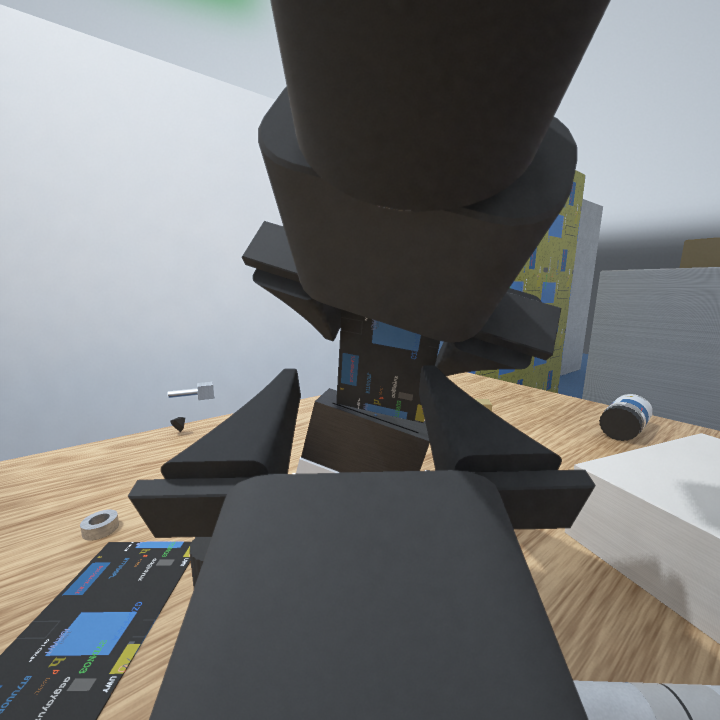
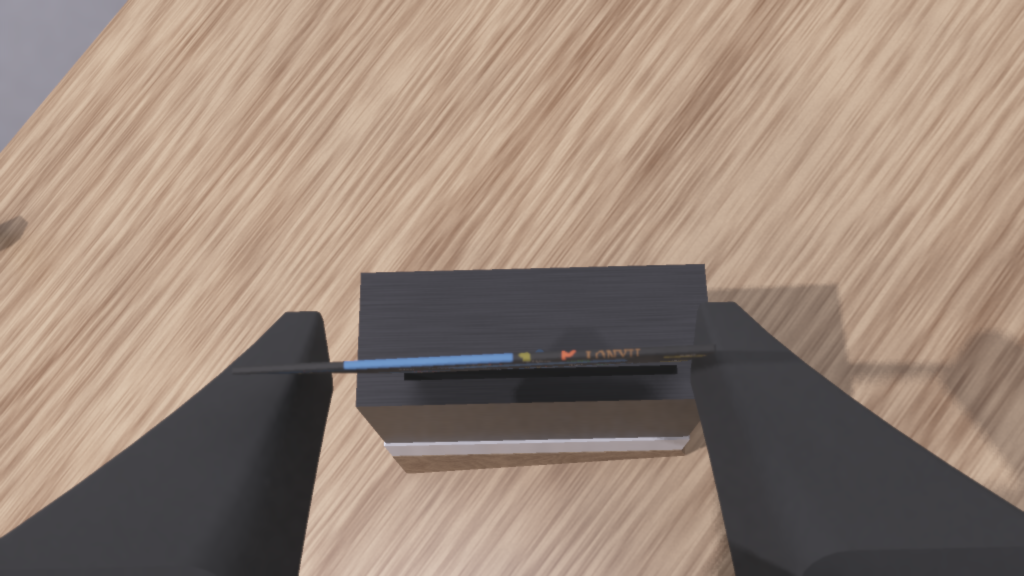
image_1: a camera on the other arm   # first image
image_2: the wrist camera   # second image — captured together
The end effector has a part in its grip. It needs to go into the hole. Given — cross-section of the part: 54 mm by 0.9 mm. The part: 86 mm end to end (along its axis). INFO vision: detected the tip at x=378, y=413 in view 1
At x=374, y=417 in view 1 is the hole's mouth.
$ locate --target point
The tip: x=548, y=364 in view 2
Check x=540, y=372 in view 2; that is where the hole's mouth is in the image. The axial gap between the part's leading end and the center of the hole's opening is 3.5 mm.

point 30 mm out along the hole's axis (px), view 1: x=388, y=371
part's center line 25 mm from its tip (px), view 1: x=383, y=377
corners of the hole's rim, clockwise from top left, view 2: x=406, y=371, x=674, y=364, x=675, y=374, x=406, y=380
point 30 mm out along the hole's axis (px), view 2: x=540, y=328
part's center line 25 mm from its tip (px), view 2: x=532, y=363
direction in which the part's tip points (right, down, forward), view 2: [0.14, 0.09, 0.99]
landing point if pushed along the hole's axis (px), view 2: x=548, y=369
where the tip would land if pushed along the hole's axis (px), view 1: x=377, y=418

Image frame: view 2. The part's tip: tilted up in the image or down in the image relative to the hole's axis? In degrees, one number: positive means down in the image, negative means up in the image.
-15

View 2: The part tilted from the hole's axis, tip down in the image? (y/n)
no

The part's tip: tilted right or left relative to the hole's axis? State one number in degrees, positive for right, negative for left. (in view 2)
7

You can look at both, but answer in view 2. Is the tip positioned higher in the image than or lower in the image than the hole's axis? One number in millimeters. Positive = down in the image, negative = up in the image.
-1

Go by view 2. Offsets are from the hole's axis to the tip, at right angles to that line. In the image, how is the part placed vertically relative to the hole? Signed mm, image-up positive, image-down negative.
+1 mm

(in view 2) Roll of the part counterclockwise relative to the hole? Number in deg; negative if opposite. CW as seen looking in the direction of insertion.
0

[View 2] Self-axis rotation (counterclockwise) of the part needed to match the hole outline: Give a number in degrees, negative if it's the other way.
0

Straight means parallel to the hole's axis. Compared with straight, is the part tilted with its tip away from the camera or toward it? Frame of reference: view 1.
It's tilted with its tip away from the camera.

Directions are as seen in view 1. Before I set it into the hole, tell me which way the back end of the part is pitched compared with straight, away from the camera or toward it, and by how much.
Toward the camera by 14°

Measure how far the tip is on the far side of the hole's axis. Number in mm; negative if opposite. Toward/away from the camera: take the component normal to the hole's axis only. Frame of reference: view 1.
1

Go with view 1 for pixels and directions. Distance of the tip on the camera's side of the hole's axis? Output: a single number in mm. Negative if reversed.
-1
